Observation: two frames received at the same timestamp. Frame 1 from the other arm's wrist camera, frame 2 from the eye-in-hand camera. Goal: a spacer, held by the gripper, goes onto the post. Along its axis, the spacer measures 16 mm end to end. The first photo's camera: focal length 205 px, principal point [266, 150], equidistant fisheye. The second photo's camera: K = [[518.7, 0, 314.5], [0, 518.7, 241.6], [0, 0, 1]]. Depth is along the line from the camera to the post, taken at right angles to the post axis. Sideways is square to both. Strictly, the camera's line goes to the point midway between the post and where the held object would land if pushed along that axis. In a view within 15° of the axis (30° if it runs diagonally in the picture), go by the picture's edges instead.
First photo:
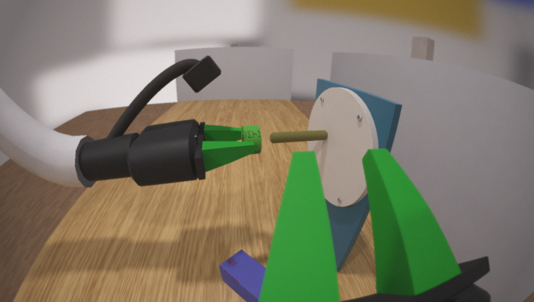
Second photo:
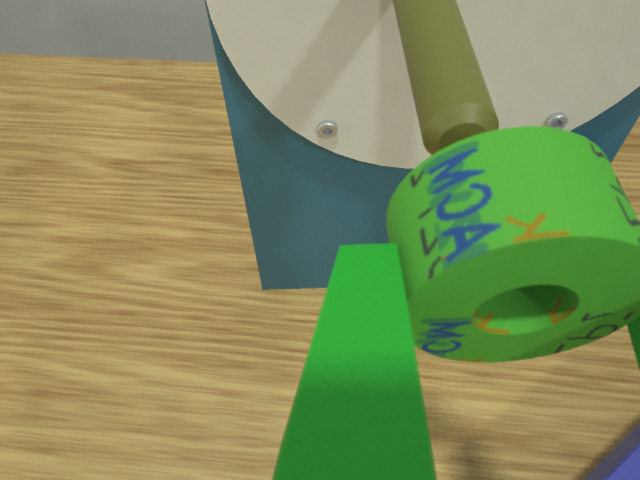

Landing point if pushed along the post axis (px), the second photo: [473, 141]
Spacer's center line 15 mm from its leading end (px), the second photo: [522, 303]
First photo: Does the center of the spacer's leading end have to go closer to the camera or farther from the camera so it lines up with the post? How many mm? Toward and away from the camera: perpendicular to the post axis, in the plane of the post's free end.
Farther, 1.6 mm
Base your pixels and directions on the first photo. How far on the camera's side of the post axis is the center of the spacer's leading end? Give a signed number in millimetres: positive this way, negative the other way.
1.6
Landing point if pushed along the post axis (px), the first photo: [271, 138]
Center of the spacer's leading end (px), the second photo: [493, 207]
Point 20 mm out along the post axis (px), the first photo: [251, 139]
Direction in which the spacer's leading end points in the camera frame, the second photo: [-0.02, -0.80, 0.60]
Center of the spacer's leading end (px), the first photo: [258, 139]
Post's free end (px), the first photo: [270, 138]
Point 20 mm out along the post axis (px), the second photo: [492, 248]
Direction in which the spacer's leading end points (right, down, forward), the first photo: [0.97, -0.07, 0.24]
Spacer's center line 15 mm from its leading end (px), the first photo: [244, 140]
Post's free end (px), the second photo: [462, 142]
